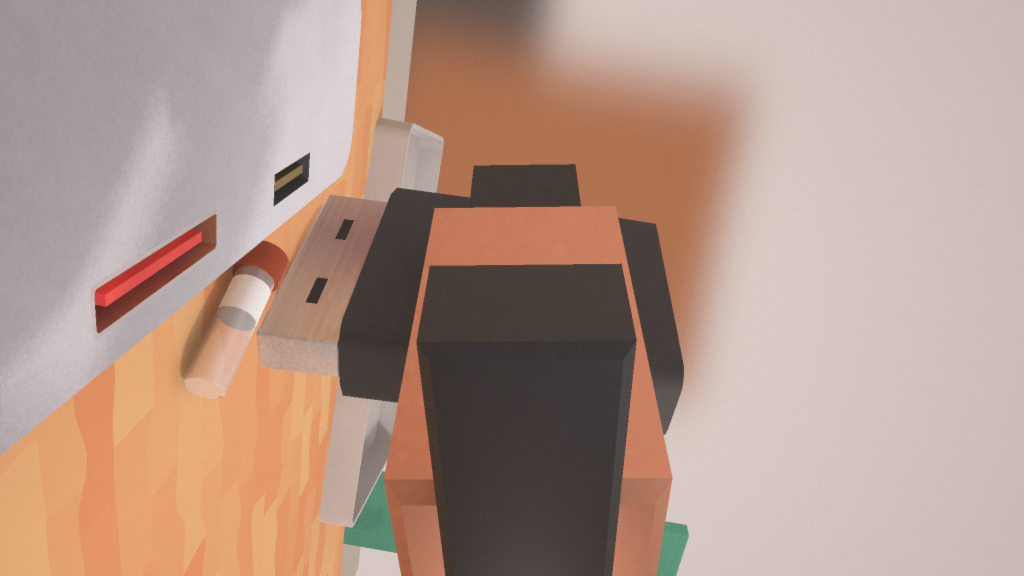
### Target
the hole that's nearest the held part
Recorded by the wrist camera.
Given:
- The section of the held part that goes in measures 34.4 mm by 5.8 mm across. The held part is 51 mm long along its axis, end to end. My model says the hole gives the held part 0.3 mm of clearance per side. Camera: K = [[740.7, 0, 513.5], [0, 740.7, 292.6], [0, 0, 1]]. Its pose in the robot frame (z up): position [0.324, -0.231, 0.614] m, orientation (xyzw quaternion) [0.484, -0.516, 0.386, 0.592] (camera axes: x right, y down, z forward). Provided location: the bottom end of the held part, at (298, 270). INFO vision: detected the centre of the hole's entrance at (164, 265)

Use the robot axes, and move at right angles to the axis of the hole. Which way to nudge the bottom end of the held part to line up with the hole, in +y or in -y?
-y
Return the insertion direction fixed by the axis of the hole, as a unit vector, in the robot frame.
[0.00, 0.00, -1.00]
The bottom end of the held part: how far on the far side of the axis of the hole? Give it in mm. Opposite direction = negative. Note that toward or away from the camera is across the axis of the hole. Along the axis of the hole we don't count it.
-6
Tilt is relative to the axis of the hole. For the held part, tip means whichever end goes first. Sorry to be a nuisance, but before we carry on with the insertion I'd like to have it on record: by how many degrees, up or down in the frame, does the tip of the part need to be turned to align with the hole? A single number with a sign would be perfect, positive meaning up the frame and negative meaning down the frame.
+3°
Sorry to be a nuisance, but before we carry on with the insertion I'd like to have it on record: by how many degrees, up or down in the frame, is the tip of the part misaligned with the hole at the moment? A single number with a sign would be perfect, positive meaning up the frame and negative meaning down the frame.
-3°
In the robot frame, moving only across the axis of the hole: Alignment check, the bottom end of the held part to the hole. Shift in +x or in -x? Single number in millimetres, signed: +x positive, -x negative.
-4
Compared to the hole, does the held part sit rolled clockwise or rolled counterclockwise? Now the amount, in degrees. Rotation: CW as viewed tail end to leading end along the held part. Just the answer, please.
counterclockwise, 14°
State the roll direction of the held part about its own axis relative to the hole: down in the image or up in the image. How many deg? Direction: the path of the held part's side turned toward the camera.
down, 14°
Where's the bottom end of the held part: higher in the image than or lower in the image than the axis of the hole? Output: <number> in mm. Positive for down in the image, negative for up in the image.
-3
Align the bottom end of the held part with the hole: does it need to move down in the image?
yes
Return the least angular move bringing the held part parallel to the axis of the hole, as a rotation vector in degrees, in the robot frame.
[-2, -2, 0]
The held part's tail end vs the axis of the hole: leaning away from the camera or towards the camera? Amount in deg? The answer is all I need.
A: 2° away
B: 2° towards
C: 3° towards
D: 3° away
A
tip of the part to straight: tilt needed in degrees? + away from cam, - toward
+2°
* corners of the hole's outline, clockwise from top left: (93, 290), (216, 212), (216, 247), (96, 335)
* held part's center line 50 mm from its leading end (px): (651, 317)
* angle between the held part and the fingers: 87°
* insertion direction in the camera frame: [-0.98, -0.17, 0.00]
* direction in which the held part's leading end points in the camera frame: [-0.99, -0.13, -0.03]
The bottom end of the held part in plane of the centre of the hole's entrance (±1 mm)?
no
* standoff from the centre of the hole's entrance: 22 mm
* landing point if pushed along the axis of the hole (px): (146, 243)
